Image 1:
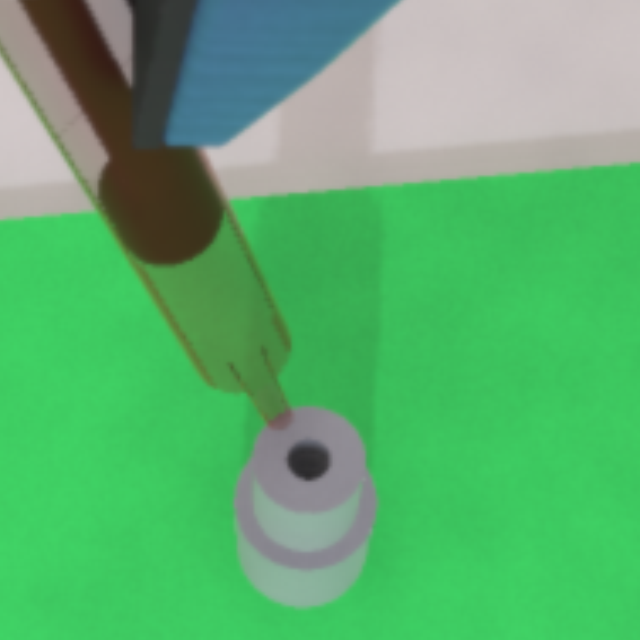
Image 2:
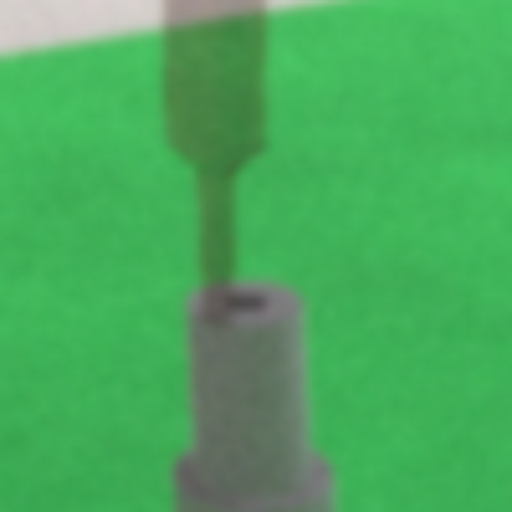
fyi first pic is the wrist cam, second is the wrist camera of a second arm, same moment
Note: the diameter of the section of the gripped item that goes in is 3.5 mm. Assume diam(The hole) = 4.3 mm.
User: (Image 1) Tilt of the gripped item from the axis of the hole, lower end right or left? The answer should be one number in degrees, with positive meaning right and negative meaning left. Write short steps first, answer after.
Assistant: Lower end at [278, 417]
50 mm back along its center line: [149, 178]
If it were straight, that would be at [284, 205]
The difference has a component of 137.4 px left
At about 13.85 px/mm, that's 137.4 / 13.85 = 9.9 mm
Its top leans asin(9.9 / 50) = 11° that way, so its lower end points right
So: 11

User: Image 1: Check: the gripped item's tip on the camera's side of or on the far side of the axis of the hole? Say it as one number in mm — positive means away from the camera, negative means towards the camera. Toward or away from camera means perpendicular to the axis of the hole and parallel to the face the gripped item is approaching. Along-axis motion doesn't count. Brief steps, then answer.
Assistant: Image 1: lower end at [278, 417], hole at [308, 459]
Image 2: lower end at [217, 316], hole at [244, 302]
Let g be the gap along the axis, d the offset away from image 1's camera, and s the offset to the right in image 1
s ≈ -3.1 mm
In image 1 it looks 4.0 mm out along the axis: 0.28 g + 0.96 d + 0.03 s = 4.0
In image 2 it looks -1.2 mm out along the axis: 0.93 g - 0.15 d + 0.33 s = -1.2
Solving: g = 0.5 mm, d = 4.1 mm
So: 4.1

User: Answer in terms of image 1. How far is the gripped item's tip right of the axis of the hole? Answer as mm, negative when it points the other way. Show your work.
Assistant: Lower end at [278, 417], hole at [308, 459]
Gap along the axis ≈ 0.4 mm
Pushed straight in, it lands at [278, 418]
Its miss has a component of 32.0 px left
Scale that way ≈ 10.29 px/mm
Offset = 32.0 / 10.29 = 3.1 mm
So: -3.1

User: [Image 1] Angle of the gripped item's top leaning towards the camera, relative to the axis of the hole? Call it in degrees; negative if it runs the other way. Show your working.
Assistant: Lower end at [278, 417]
50 mm back along its center line: [149, 178]
If it were straight, that would be at [284, 205]
The difference has a component of 29.5 px away from the camera
At about 12.59 px/mm, that's 29.5 / 12.59 = 2.3 mm
Its top leans asin(2.3 / 50) = 3° that way, so its lower end points towards the camera
So: -3
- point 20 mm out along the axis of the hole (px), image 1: [314, 395]
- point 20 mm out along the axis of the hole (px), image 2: [233, 90]
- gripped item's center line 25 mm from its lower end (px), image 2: [215, 65]
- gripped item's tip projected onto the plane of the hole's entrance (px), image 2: [218, 321]
